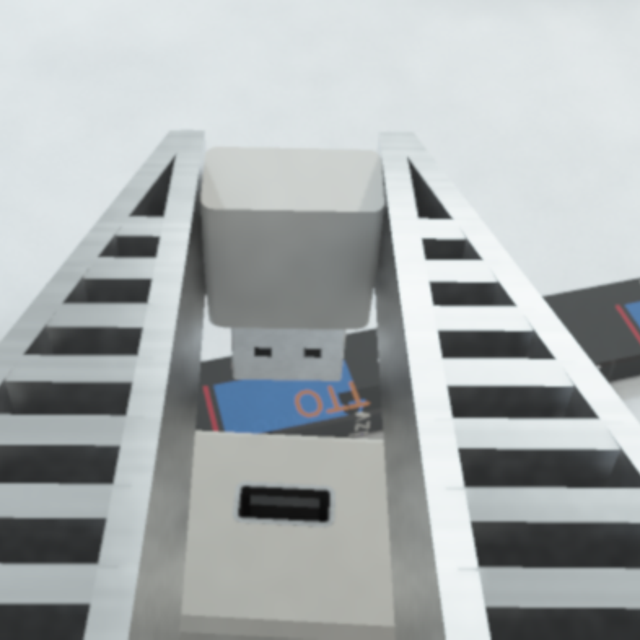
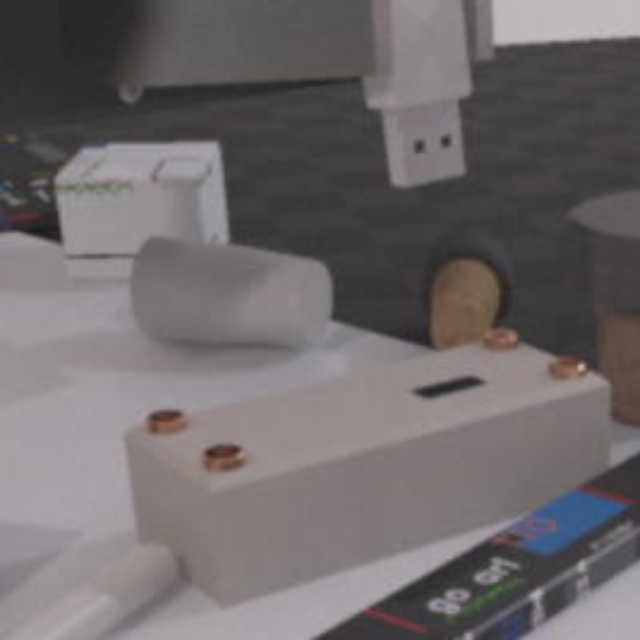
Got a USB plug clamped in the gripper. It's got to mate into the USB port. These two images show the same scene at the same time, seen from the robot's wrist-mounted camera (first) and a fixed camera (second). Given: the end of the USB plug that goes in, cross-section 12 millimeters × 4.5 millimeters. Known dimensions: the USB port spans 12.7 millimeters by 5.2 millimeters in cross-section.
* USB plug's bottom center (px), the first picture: (287, 364)
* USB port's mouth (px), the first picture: (284, 503)
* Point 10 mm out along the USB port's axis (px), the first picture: (284, 462)
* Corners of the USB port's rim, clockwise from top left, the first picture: (240, 485), (330, 489), (329, 523), (237, 518)
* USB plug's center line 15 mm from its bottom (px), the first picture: (289, 282)
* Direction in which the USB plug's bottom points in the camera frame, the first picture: [-0.02, 0.64, 0.77]
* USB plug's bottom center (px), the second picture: (428, 180)
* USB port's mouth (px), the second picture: (449, 387)
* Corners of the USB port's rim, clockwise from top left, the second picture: (410, 391), (471, 375), (488, 383), (427, 399)
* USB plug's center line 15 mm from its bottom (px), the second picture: (417, 82)
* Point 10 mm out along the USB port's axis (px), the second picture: (447, 330)
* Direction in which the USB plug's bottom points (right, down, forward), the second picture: [0.10, 0.89, 0.44]
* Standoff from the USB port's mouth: 34.3 mm
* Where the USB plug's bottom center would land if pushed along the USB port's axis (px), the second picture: (436, 382)
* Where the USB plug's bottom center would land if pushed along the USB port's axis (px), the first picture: (286, 525)
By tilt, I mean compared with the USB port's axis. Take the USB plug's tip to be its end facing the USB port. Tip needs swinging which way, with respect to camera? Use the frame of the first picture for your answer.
Toward the camera.
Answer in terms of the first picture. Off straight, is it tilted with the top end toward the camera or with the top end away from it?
Top toward
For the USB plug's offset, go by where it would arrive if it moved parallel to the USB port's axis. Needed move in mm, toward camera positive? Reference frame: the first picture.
-3.3 mm
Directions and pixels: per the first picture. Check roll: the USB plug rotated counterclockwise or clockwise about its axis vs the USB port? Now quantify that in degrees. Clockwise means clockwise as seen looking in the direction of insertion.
2.8° counterclockwise
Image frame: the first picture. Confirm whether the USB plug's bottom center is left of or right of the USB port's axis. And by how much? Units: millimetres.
0.2 mm right
